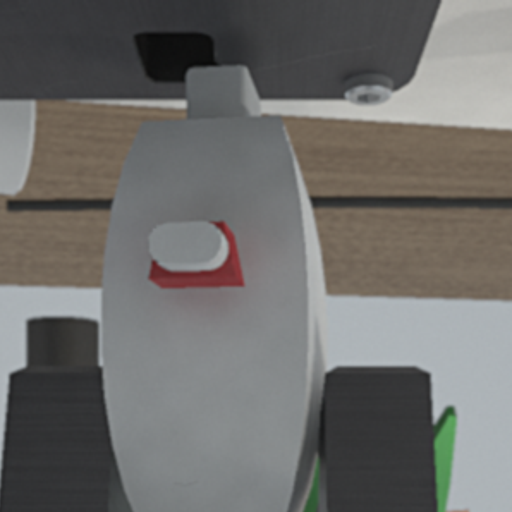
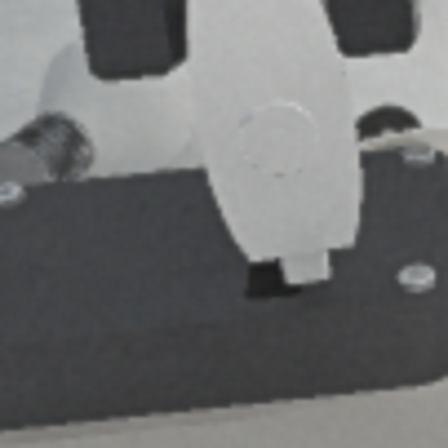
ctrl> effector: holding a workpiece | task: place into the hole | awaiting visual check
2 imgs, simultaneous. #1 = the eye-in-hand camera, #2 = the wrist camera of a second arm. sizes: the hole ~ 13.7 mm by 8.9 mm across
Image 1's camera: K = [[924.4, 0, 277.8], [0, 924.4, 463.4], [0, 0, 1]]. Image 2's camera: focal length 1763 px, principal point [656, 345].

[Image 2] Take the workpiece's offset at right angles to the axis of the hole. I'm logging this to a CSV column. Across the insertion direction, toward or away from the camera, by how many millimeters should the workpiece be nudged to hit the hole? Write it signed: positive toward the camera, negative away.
-3
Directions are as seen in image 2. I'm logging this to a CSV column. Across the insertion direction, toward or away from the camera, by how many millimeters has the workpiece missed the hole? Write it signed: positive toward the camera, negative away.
3
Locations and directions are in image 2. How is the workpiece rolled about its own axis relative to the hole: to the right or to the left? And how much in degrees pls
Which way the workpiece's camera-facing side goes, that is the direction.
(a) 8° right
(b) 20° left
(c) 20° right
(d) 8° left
a
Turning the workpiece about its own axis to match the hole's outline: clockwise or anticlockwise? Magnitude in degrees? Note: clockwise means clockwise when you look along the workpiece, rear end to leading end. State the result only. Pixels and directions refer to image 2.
8° clockwise
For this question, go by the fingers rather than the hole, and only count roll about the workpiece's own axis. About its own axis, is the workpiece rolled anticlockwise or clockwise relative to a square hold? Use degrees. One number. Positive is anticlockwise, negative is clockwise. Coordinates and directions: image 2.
8
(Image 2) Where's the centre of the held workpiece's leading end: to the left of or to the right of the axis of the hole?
right
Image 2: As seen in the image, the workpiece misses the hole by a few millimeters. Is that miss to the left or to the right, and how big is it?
To the right, 5 mm
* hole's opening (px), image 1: [177, 59]
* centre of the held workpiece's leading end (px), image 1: [225, 86]
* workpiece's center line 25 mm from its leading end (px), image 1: [225, 294]
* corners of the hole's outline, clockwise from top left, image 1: [131, 32], [211, 32], [219, 82], [148, 82]
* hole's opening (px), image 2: [275, 275]
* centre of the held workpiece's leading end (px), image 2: [306, 264]
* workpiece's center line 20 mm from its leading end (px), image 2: [284, 154]
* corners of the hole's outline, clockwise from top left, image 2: [252, 257], [305, 251], [300, 294], [244, 300]
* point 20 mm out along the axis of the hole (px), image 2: [252, 167]
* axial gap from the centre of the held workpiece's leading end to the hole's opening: 2 mm
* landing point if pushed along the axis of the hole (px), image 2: [308, 277]
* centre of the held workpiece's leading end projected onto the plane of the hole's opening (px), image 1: [225, 65]
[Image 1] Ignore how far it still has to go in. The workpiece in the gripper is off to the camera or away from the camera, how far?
Away from the camera, 1 mm.
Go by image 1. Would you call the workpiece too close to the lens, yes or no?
No
